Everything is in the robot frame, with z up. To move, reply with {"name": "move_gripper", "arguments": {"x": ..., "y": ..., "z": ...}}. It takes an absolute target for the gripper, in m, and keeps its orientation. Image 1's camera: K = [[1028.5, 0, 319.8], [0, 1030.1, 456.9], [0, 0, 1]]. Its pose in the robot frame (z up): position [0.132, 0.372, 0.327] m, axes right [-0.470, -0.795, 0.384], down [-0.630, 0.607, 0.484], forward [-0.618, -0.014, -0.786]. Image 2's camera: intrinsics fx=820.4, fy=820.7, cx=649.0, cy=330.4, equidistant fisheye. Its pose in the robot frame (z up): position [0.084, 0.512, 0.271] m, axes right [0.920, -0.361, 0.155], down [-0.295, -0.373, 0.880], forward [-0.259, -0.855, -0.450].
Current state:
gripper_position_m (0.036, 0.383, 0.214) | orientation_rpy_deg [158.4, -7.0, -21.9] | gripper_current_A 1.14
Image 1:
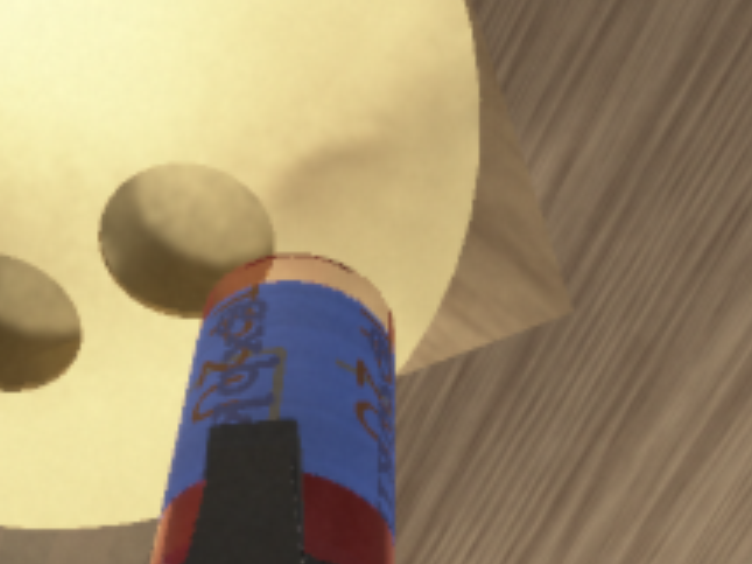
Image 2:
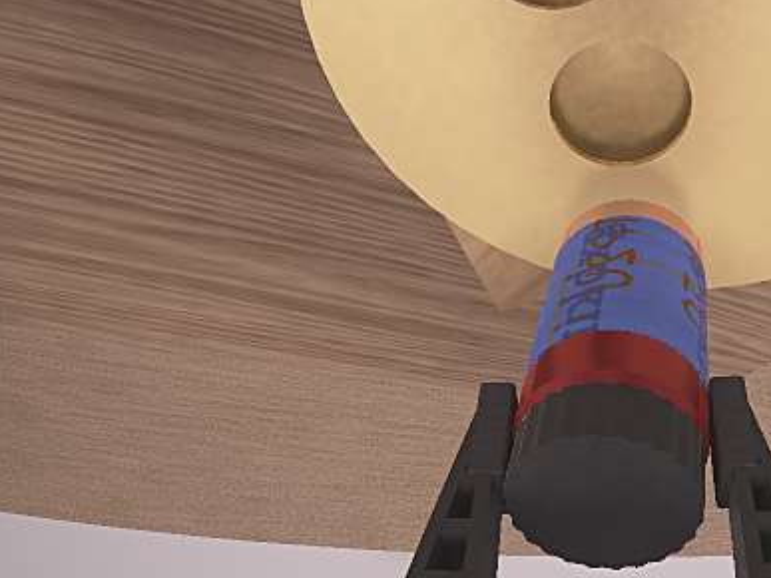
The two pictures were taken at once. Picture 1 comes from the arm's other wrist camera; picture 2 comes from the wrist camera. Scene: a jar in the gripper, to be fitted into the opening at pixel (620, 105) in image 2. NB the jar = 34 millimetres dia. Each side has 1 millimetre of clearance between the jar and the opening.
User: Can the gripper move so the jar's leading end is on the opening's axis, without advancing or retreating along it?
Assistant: {"name": "move_gripper", "arguments": {"x": 0.043, "y": 0.403, "z": 0.206}}
